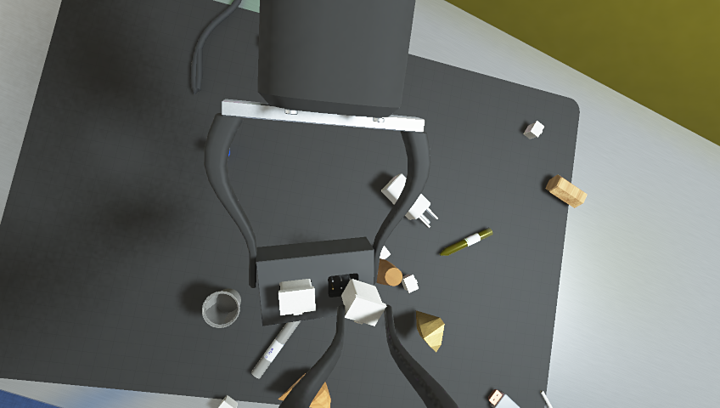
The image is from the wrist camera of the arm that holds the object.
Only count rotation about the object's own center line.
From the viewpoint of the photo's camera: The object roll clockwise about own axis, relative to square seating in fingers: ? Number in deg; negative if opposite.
+27.6
